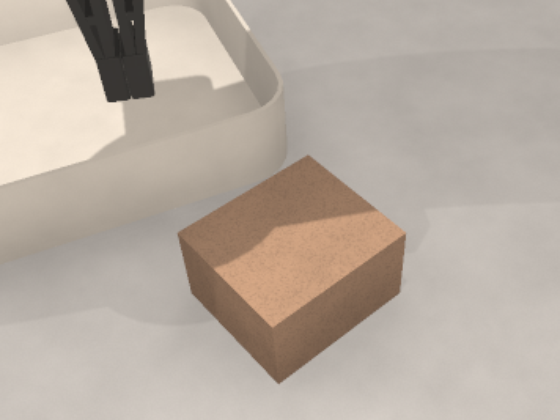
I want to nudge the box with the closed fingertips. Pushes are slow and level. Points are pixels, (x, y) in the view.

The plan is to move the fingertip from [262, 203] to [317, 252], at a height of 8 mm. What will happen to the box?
It slides, and turns clockwise by about 30° (seen from above).
